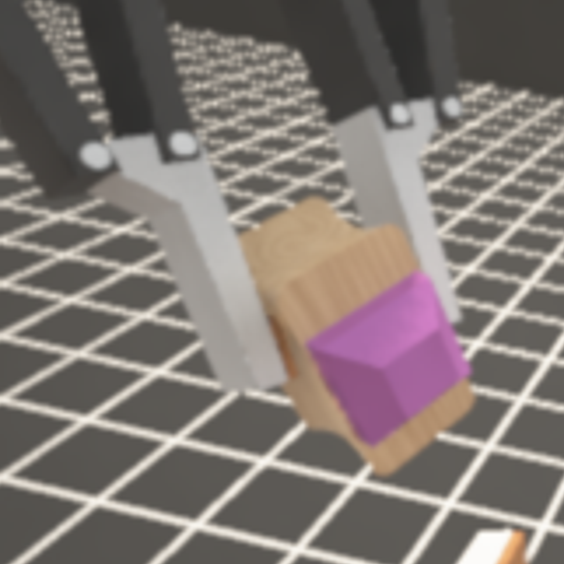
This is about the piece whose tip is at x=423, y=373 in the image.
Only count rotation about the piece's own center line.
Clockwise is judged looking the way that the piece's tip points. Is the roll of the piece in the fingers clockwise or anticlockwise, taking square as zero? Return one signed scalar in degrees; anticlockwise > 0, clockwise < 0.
-17

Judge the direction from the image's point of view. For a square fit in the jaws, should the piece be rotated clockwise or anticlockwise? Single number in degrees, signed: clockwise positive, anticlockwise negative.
+17

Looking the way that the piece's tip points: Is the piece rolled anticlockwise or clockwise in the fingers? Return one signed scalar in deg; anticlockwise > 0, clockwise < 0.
-17
